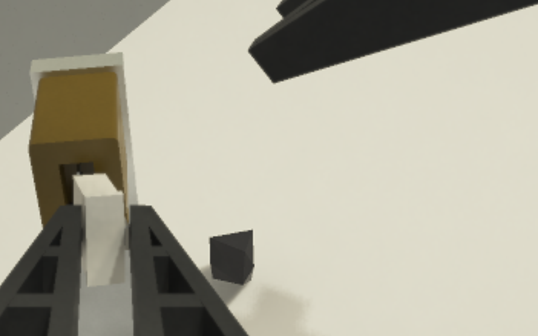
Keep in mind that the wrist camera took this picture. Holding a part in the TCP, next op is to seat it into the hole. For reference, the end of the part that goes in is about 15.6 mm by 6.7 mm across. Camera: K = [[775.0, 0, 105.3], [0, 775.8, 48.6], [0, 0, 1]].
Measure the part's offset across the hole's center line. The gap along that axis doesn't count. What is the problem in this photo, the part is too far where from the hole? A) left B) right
B
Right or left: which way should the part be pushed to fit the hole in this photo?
It should be pushed to the left.
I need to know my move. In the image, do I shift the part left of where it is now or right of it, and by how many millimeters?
Left of it, 2 mm
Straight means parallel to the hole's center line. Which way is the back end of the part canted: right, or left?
It's canted right.
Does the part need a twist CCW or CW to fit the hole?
It needs a 7° twist CCW.
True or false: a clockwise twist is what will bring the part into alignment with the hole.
False
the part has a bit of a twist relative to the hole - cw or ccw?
cw
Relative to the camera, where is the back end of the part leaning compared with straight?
Toward the camera
